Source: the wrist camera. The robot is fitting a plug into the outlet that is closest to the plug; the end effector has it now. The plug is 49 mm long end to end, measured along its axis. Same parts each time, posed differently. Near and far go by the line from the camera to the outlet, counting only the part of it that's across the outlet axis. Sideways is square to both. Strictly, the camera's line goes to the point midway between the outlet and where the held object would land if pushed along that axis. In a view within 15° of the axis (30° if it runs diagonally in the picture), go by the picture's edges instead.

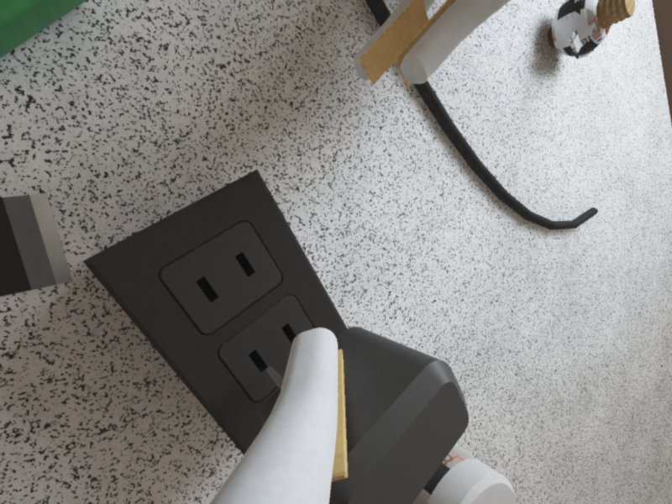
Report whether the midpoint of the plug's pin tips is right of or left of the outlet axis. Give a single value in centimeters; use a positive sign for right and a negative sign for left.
0.00

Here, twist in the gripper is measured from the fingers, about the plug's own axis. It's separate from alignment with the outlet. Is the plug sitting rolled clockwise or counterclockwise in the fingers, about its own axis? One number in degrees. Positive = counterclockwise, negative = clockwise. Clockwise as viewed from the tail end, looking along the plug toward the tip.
10

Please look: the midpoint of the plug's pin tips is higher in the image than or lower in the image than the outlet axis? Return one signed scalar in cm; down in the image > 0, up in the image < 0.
-0.03

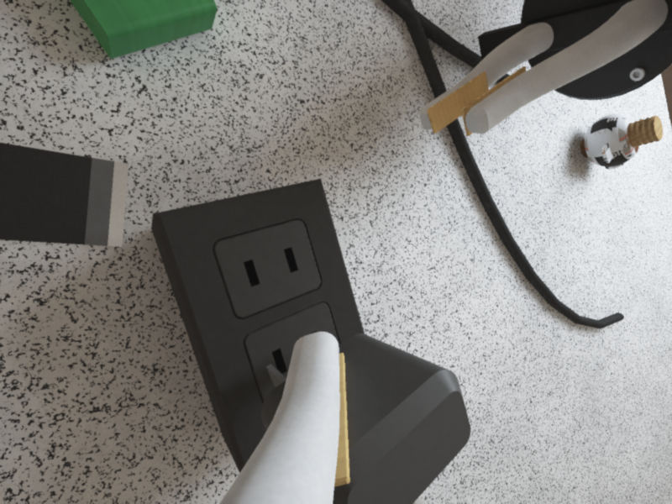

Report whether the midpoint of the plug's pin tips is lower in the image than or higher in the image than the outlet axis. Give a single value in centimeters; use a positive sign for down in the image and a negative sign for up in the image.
0.32

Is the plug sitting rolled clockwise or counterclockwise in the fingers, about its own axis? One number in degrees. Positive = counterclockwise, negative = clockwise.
0

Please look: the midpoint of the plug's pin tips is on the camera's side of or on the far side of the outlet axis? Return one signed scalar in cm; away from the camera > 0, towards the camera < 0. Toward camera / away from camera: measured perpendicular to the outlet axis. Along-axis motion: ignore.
-0.31

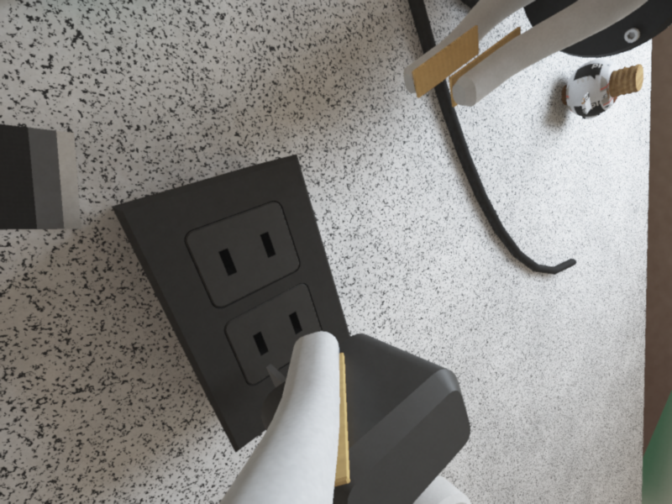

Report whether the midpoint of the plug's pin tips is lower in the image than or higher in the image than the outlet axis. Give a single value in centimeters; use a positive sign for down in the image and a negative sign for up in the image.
0.40

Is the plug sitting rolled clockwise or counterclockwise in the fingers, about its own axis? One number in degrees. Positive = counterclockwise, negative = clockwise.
0

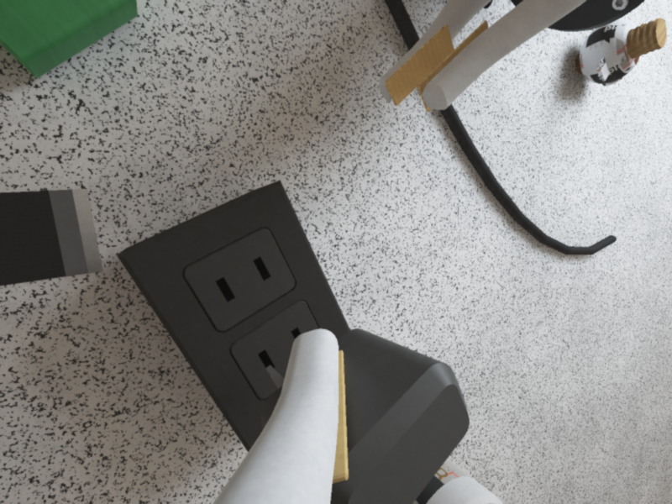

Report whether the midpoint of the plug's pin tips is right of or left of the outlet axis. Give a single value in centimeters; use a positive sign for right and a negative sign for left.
-0.35

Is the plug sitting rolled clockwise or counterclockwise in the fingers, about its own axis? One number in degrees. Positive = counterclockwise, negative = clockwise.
7

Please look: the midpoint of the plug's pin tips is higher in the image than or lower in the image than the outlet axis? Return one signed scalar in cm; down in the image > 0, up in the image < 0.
-0.30

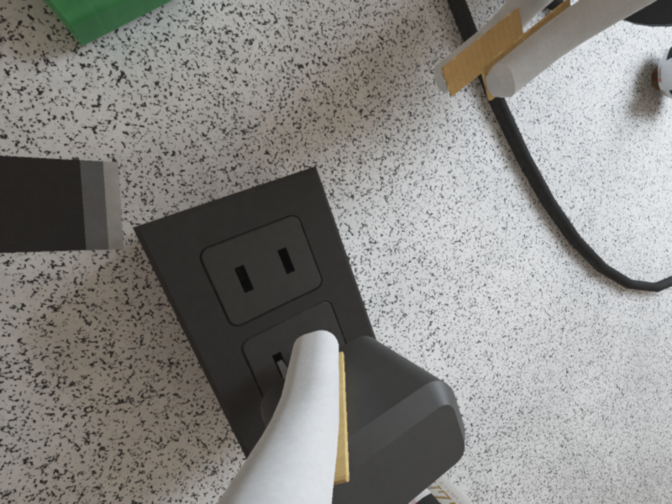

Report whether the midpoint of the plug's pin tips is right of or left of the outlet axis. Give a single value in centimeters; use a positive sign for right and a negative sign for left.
-0.01

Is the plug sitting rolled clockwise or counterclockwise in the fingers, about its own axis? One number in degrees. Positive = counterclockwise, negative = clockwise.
0

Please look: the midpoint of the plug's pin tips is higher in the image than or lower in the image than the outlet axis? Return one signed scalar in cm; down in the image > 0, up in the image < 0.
0.04

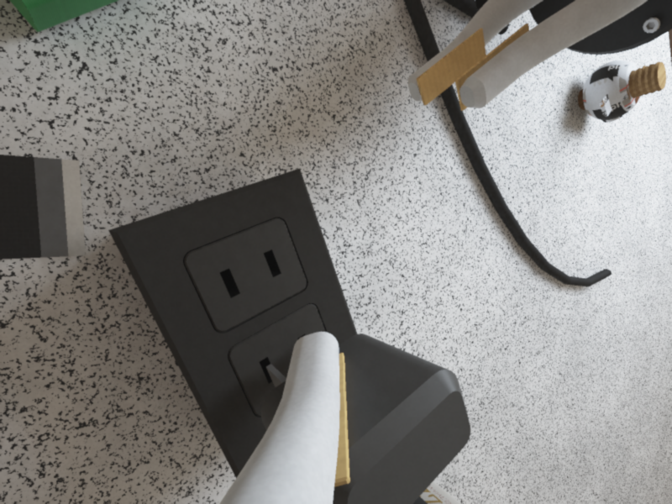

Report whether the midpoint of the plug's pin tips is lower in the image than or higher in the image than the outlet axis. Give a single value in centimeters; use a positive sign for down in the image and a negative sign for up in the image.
0.00

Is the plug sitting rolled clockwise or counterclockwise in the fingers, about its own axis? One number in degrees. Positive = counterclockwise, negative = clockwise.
0

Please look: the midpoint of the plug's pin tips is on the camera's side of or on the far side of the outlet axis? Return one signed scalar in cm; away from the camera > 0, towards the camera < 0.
0.00
